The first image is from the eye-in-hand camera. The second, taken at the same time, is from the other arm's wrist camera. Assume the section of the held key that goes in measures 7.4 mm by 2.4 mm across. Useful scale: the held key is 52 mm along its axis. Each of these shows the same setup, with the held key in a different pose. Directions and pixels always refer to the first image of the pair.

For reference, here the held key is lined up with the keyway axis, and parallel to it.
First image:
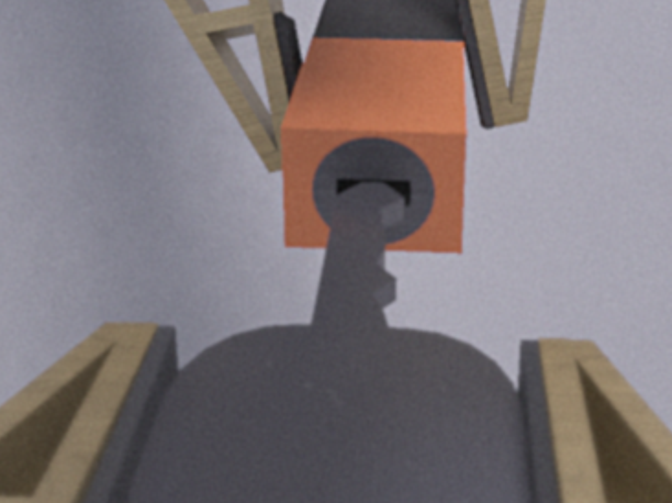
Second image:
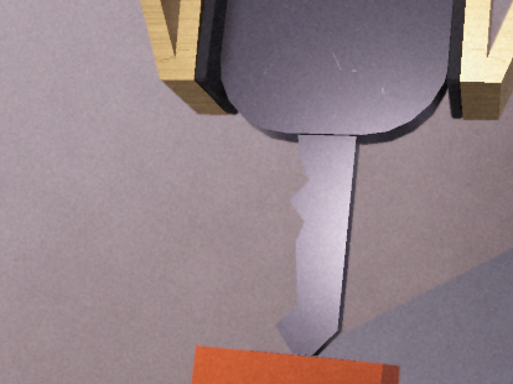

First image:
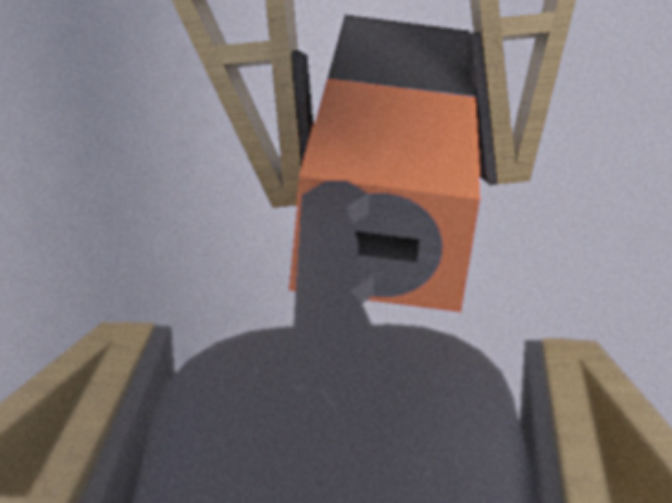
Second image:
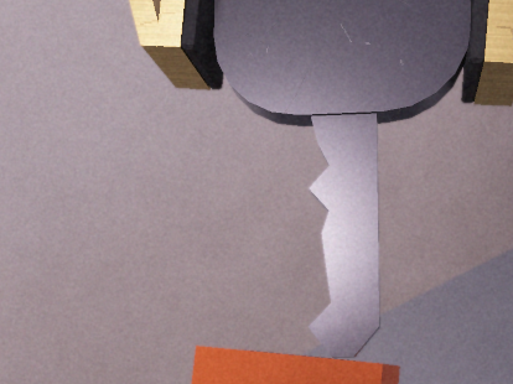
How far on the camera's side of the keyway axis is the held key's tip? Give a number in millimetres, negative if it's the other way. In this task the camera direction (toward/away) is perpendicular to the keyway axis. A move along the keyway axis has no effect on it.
6

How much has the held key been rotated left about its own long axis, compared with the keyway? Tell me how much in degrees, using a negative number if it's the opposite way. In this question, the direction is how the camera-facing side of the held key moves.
6

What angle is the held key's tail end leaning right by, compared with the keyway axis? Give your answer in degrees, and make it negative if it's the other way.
6
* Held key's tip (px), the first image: [336, 189]
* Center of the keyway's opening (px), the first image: [382, 246]
